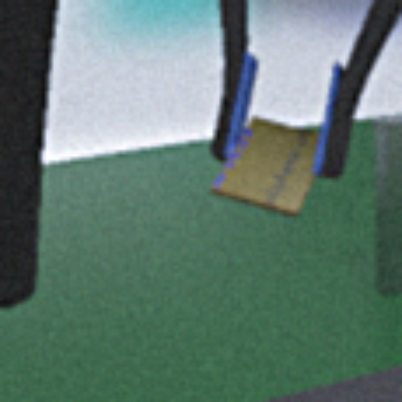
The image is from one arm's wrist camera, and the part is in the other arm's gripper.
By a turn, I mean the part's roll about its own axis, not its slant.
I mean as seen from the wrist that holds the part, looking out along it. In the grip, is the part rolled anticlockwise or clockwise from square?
anticlockwise
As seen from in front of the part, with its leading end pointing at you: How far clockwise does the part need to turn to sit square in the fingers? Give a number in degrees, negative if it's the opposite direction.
-9
